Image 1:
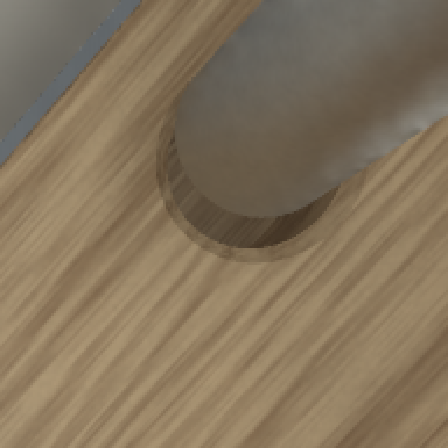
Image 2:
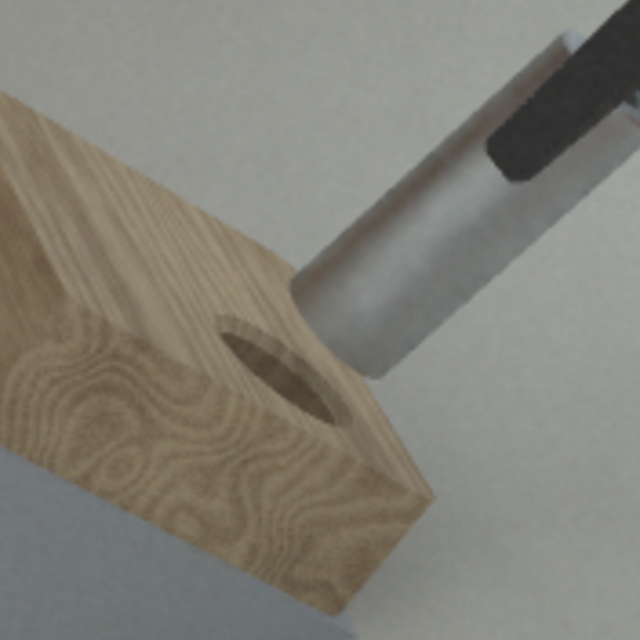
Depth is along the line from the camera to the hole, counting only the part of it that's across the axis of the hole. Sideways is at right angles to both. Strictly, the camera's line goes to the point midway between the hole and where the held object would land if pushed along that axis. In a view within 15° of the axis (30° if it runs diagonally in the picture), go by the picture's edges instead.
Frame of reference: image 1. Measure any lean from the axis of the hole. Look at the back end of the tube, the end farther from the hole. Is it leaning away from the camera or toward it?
Away

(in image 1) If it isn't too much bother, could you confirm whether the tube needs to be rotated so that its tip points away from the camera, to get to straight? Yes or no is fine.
Yes

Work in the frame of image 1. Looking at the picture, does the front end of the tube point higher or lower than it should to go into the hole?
lower

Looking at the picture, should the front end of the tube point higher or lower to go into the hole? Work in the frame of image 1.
higher

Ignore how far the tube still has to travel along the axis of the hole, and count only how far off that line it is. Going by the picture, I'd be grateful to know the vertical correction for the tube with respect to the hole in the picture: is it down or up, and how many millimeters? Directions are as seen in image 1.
Down, 2.5 mm

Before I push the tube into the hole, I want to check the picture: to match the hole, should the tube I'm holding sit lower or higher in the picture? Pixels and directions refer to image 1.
lower

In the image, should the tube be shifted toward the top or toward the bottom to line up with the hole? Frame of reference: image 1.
Toward the bottom

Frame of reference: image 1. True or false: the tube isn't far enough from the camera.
True
